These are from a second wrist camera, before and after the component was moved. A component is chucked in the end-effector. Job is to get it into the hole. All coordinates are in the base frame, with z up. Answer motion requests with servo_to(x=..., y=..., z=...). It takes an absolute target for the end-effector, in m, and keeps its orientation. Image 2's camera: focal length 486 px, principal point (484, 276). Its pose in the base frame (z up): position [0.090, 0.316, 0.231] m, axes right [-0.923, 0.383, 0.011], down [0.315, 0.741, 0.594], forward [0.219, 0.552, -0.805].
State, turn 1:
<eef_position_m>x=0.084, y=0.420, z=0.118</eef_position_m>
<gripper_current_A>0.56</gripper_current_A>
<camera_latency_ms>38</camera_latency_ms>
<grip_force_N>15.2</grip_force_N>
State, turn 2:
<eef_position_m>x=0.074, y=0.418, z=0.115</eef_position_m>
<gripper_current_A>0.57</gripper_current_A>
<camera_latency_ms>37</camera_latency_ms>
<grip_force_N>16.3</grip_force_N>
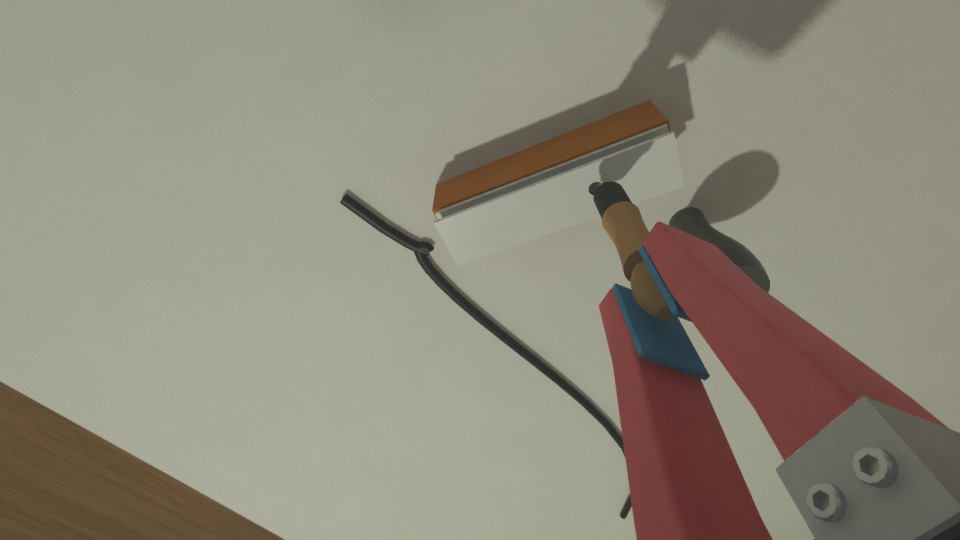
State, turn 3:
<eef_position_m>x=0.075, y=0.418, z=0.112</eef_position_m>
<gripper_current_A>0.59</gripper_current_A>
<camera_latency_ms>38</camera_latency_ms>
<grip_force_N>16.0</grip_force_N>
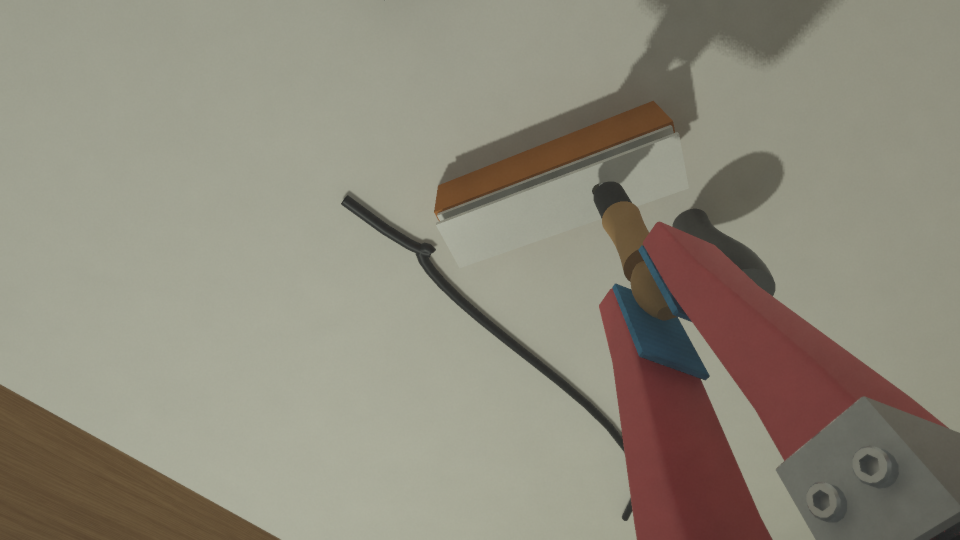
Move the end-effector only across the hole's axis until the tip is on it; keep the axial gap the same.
servo_to(x=0.077, y=0.420, z=0.112)

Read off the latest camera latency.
38 ms

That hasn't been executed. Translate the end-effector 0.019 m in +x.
servo_to(x=0.094, y=0.418, z=0.112)
